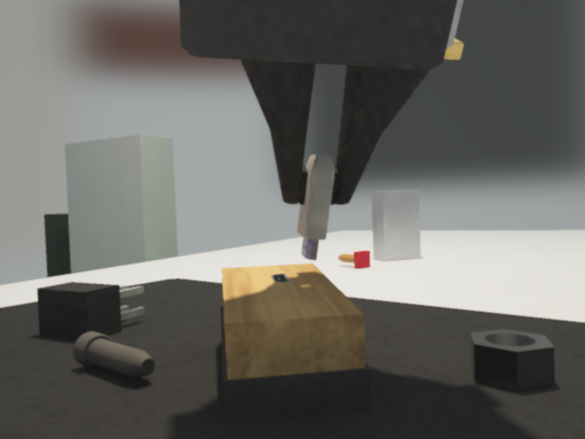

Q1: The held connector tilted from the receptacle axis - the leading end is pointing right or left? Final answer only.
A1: left
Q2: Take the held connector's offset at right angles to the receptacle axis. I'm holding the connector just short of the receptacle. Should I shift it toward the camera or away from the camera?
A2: I should shift it toward the camera.
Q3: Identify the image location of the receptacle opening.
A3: (279, 278)
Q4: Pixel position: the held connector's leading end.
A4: (308, 257)
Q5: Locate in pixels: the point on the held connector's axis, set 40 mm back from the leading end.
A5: (320, 162)
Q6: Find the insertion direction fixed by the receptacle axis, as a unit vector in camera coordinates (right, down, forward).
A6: [0.02, 0.99, 0.11]
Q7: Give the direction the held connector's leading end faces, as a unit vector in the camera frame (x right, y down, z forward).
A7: [-0.12, 0.99, 0.08]
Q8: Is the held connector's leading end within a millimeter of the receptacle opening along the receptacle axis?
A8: no
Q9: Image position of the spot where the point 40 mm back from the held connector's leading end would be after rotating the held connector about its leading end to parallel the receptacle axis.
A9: (306, 161)
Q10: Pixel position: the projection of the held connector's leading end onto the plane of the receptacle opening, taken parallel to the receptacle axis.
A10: (308, 275)
